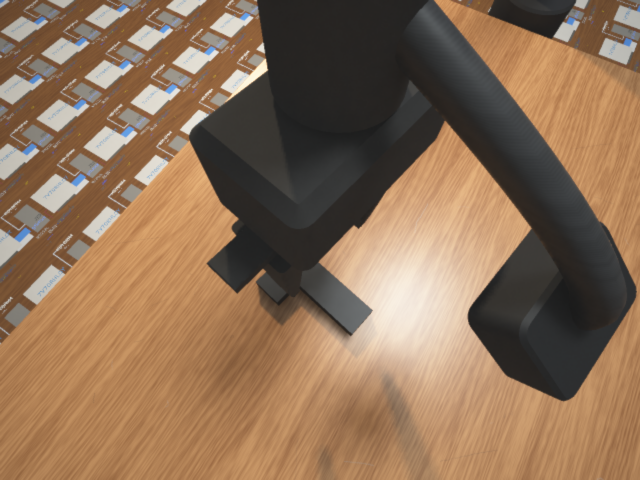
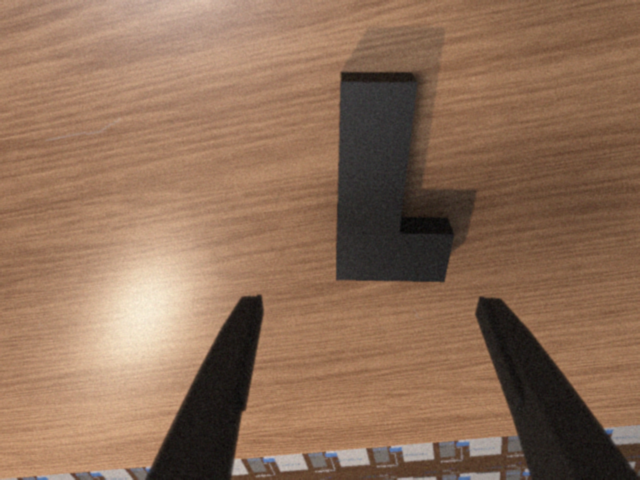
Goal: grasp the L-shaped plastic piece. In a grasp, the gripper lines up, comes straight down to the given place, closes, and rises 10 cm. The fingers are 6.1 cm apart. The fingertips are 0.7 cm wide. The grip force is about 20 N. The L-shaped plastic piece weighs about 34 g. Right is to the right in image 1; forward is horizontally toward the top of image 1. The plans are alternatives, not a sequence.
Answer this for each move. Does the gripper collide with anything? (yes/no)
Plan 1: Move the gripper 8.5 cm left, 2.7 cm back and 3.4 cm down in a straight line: no
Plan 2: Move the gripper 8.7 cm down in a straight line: yes
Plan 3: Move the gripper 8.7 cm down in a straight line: yes
